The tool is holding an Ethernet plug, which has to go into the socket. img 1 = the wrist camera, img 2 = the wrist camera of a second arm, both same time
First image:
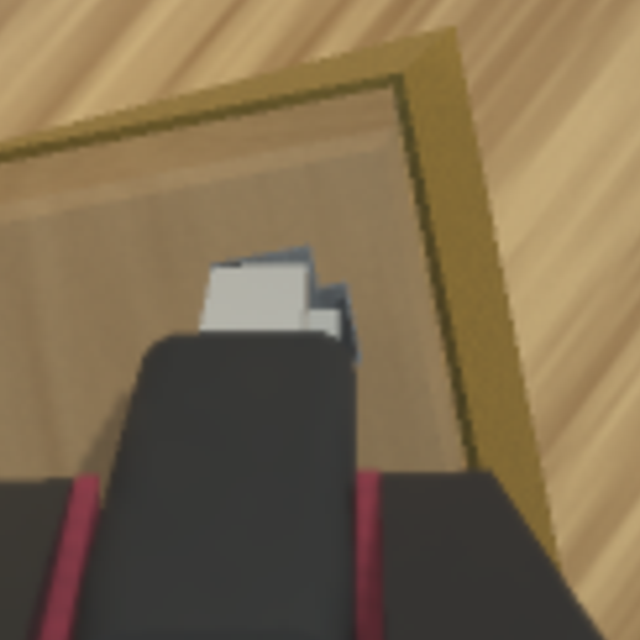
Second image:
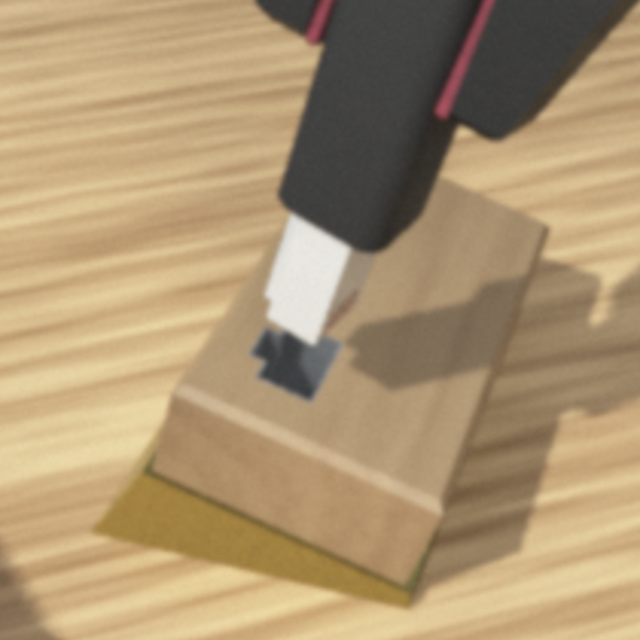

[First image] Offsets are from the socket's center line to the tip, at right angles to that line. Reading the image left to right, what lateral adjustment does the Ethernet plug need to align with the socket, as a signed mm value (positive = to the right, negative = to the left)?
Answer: +1 mm
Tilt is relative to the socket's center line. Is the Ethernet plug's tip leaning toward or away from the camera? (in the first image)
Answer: It's leaning toward the camera.
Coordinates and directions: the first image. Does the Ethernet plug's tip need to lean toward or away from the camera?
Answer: It needs to lean away from the camera.
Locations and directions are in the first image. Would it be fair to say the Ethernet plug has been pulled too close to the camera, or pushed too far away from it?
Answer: pulled
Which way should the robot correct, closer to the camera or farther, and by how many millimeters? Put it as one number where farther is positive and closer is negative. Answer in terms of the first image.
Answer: +3 mm
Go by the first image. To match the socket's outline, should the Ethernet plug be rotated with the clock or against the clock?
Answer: against
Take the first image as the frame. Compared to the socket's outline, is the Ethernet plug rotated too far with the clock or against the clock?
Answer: with
